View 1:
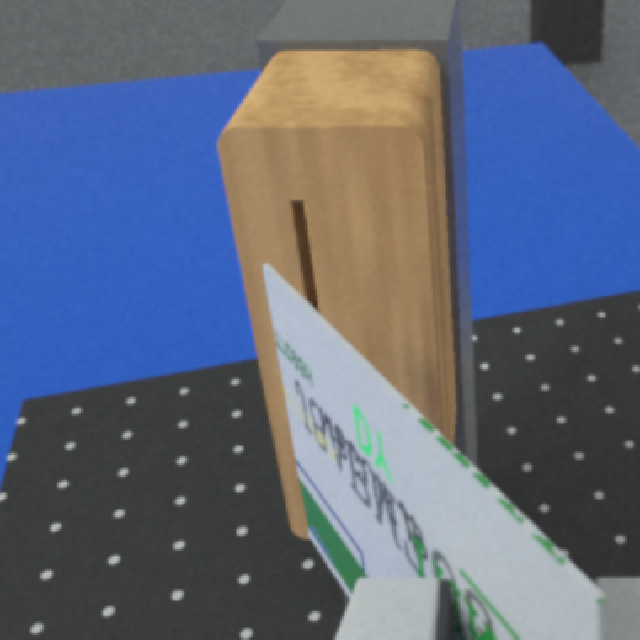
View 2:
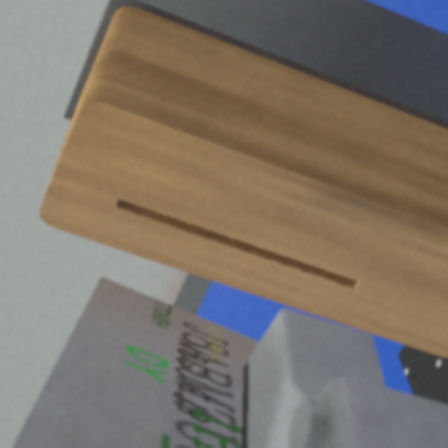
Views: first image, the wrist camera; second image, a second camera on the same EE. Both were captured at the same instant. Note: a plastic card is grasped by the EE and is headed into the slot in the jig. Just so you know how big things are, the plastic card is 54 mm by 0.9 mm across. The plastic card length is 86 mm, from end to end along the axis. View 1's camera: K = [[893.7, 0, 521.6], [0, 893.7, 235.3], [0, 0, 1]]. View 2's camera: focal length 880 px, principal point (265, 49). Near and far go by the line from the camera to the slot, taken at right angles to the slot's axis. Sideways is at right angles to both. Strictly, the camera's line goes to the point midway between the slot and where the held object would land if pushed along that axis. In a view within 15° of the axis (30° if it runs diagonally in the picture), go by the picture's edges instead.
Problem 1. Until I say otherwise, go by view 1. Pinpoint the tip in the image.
(289, 407)
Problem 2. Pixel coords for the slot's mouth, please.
(315, 327)
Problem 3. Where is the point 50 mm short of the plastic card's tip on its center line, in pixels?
(427, 586)
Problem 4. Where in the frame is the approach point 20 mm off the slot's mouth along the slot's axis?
(294, 396)
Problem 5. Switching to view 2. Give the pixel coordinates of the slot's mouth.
(240, 245)
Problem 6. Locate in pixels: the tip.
(231, 332)
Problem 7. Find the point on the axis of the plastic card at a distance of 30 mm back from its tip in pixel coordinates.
(238, 386)
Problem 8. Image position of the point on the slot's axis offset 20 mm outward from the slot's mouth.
(235, 319)
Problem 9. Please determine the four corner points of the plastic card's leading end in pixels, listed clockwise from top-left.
(108, 278), (355, 381), (353, 385), (106, 283)
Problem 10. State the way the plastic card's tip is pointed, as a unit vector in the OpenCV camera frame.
[-0.07, 0.04, 1.00]
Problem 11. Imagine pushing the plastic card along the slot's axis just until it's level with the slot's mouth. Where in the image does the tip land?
(238, 244)
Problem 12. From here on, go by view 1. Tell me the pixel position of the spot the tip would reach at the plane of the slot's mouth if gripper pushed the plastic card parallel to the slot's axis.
(315, 325)
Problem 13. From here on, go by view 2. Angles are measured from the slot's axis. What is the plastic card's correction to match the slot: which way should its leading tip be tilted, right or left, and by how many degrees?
Right, 3 degrees
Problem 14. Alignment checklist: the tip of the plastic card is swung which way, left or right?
left
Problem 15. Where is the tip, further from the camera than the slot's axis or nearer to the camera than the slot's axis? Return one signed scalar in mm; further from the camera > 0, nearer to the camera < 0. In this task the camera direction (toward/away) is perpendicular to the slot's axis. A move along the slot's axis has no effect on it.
-0.2
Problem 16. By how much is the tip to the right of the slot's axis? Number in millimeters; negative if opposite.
-0.5
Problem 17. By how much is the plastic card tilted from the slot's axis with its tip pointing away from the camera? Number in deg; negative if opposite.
34
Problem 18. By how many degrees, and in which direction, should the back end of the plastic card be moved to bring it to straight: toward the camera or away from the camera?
34°, away from the camera
